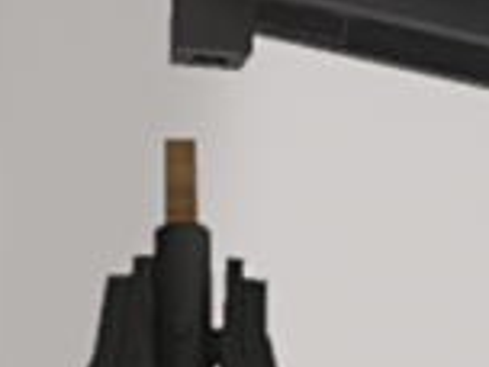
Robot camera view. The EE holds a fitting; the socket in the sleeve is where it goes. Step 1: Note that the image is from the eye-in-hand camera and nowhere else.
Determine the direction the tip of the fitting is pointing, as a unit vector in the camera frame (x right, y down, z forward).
[-0.04, -0.92, 0.40]
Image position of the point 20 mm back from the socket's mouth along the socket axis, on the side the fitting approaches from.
(205, 209)
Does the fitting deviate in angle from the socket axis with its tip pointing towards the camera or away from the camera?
Away
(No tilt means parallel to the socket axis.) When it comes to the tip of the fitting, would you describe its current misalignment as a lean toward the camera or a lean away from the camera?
Away
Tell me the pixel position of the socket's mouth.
(210, 59)
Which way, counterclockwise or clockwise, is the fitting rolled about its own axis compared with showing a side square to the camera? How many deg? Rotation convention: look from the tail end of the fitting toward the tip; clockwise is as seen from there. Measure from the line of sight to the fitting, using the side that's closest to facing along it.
Unclear from this view: somewhere between 25° clockwise and 21° counterclockwise. A closer look or another angle would help.
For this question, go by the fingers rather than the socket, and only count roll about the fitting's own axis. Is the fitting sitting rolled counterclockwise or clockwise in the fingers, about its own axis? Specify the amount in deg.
Hard to tell from this view: somewhere between 7° clockwise and 39° counterclockwise. A closer look or another angle would help.
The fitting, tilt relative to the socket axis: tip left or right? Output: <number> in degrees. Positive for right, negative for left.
-3
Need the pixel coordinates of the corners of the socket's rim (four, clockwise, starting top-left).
(194, 54), (229, 57), (225, 64), (190, 61)
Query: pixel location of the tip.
(180, 143)
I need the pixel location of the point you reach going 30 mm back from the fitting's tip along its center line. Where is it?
(184, 358)
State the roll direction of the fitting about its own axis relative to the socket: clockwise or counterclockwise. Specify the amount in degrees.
Unclear from this view: probably between 21° clockwise and 25° counterclockwise. A closer look or another angle would help.
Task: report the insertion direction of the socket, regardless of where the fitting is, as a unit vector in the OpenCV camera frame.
[0.02, -0.99, 0.10]
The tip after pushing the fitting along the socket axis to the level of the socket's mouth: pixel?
(183, 56)
